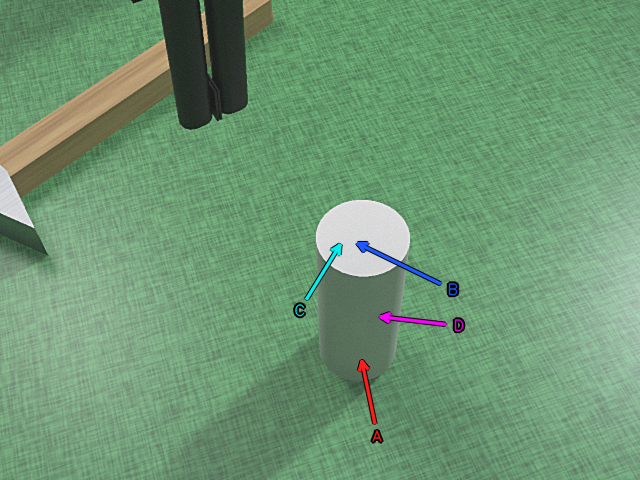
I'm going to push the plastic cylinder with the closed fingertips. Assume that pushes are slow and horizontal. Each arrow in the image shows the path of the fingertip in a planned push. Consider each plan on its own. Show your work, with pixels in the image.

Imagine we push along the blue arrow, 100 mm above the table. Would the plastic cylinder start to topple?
Center of mass: (360, 297)
Path: (439, 283) to (358, 243)
The push is 100 mm up, and the edge of the base is 22 mm past the center of mass.
Tipping takes table friction over about 0.2, and most tables have more.
Answer: Yes.

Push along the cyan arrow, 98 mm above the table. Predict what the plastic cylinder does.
Center of mass: (360, 297)
Path: (306, 298) to (339, 245)
The push is 98 mm up, and the edge of the base is 22 mm past the center of mass.
Tipping takes table friction over about 0.2, and most tables have more.
Answer: It starts to tip over.
